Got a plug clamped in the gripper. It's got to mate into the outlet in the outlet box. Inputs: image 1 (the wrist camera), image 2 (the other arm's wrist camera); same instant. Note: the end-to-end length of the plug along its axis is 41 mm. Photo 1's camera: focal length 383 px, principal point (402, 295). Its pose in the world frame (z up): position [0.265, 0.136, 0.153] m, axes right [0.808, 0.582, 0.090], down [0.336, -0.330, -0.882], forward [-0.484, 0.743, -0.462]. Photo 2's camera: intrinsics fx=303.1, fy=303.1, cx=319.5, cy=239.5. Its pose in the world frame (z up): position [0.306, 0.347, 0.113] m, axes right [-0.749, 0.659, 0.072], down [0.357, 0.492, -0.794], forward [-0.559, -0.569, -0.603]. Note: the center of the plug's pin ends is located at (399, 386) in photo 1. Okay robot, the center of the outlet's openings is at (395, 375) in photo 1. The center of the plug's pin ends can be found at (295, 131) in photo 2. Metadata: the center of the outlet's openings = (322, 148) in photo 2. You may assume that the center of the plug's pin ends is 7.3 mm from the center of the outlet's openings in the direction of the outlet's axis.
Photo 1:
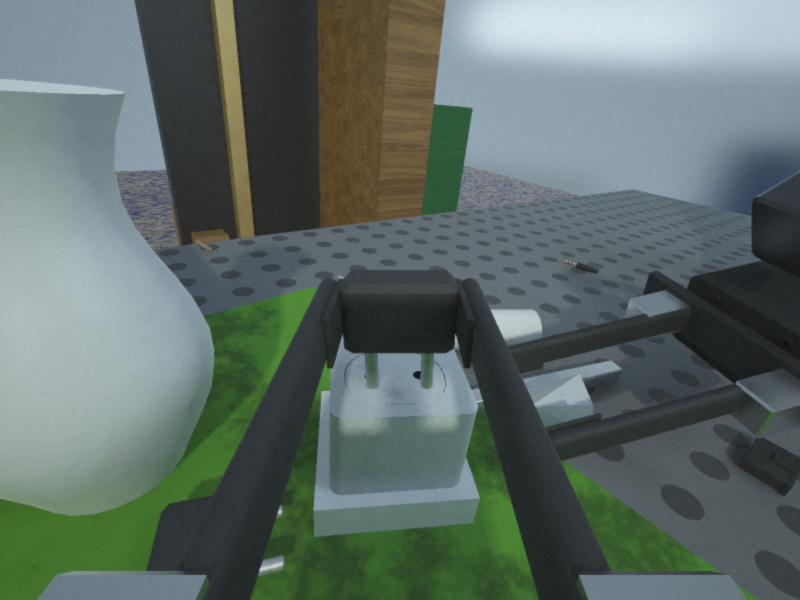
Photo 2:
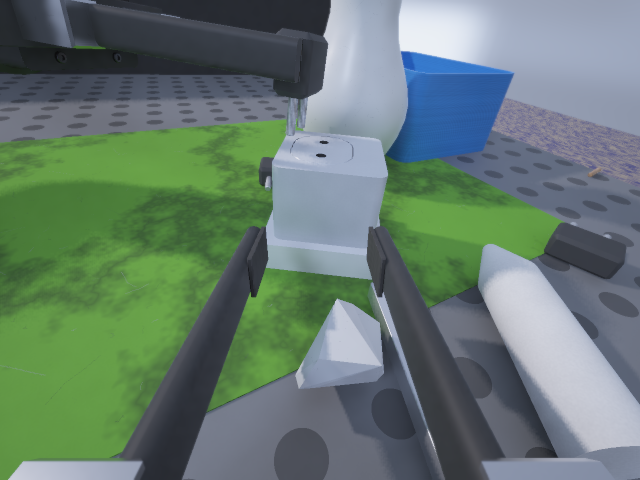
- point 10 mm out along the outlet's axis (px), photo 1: (397, 354)
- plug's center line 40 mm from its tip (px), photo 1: (399, 280)
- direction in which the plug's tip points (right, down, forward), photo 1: [0.00, 0.91, 0.42]
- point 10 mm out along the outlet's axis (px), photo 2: (324, 128)
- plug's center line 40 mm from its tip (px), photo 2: (304, 36)
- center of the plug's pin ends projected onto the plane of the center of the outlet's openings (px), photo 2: (295, 145)
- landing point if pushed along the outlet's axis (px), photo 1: (397, 401)
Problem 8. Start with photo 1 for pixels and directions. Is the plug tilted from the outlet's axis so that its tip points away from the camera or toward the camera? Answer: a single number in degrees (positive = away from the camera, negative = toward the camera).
-3
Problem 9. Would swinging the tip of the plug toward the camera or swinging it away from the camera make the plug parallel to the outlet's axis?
away
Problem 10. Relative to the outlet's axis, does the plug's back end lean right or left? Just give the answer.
left
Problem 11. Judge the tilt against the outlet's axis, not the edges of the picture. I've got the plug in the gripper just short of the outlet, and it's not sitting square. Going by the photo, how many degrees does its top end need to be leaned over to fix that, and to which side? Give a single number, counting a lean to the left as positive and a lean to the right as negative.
-5°
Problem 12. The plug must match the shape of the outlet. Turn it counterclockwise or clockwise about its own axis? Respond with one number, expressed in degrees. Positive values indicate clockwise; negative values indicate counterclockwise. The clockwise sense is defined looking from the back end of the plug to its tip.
-8
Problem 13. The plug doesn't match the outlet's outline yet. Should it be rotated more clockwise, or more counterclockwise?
It should be rotated more counterclockwise.
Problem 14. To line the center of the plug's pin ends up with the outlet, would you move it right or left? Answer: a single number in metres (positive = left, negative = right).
0.002
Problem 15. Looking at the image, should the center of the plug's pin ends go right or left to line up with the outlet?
left
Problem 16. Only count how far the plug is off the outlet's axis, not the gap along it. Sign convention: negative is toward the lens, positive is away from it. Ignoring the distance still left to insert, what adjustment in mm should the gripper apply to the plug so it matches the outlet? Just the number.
14
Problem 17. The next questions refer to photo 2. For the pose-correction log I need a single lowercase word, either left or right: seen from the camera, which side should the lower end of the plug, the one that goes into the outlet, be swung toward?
right
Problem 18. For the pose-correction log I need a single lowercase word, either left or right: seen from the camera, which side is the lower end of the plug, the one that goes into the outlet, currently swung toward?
left
